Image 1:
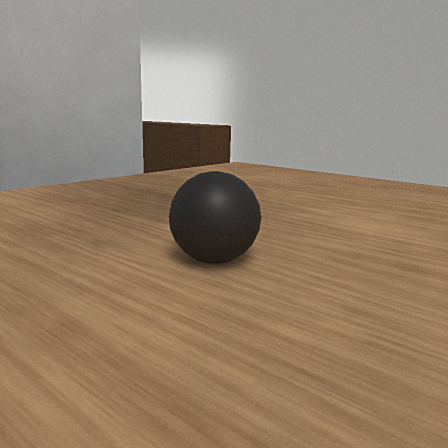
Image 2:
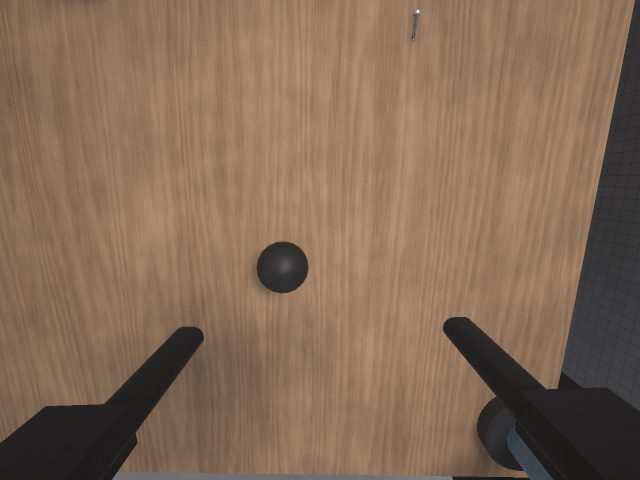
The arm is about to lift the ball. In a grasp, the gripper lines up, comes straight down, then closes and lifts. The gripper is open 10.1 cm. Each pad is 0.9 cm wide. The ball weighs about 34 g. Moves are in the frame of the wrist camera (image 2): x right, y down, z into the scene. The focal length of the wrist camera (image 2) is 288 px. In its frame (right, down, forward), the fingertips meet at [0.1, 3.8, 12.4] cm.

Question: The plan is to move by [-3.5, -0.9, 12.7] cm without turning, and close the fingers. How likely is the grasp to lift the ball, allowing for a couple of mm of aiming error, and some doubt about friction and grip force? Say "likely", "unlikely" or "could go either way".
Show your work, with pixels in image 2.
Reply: Open fingertips: [223, 276] and [339, 272]
Their height above the table: 4.3 cm
Way in: clear.
The fingers overlap it by 0.5 cm from their tips.
They meet a corner or a slope.
That's too steep for friction to hold.
Answer: unlikely

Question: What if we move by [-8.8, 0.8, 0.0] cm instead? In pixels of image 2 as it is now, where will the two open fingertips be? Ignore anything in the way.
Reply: [0, 353] and [234, 345]

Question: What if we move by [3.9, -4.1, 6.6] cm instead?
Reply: [304, 239] and [457, 233]

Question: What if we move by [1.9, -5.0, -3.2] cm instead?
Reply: [225, 208] and [545, 196]

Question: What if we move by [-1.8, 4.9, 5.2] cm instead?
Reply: [209, 385] and [375, 380]

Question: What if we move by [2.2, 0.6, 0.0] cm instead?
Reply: [257, 347] and [493, 339]

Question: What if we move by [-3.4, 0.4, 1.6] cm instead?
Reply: [148, 330] and [355, 323]

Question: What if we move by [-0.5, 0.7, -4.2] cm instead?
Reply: [130, 406] and [488, 394]

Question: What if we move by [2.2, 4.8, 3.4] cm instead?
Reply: [269, 402] and [454, 395]
